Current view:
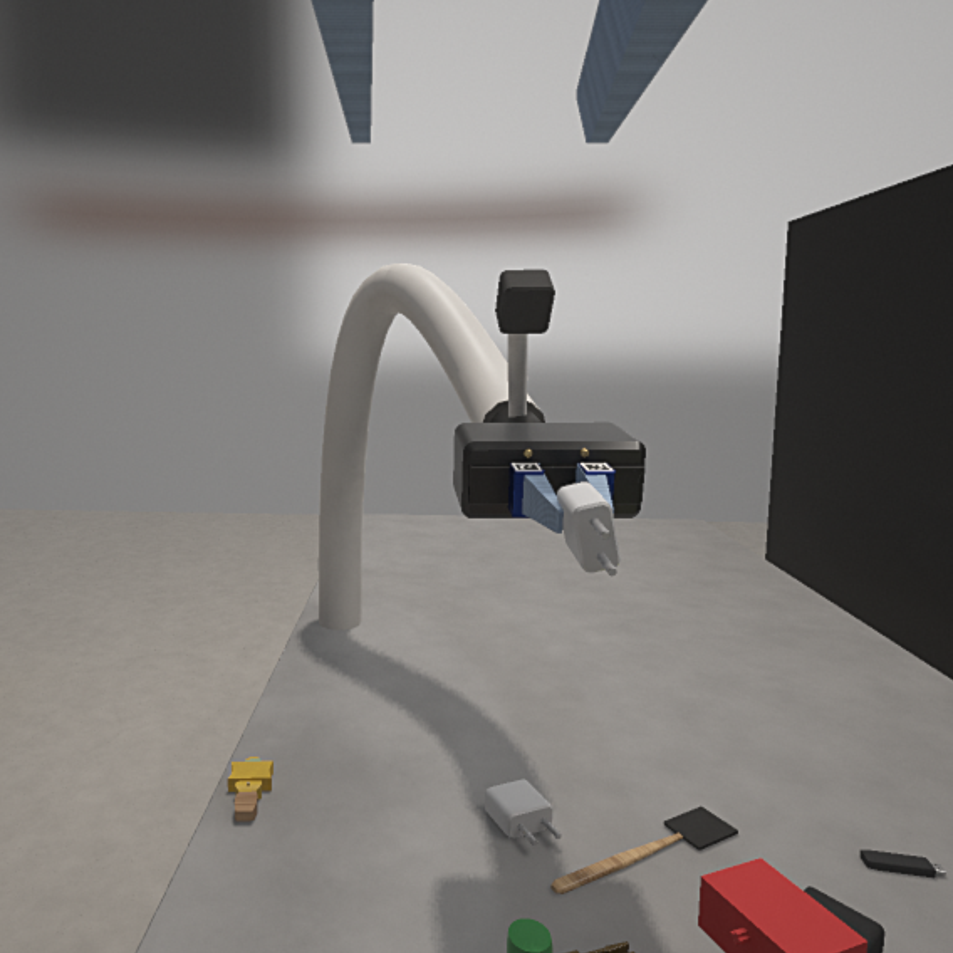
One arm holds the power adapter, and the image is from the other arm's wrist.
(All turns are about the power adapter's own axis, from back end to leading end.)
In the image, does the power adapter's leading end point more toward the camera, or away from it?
Toward
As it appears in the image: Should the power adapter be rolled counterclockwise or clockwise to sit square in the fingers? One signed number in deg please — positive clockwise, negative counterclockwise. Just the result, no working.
13
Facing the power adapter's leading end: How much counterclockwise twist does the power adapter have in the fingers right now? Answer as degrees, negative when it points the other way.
13
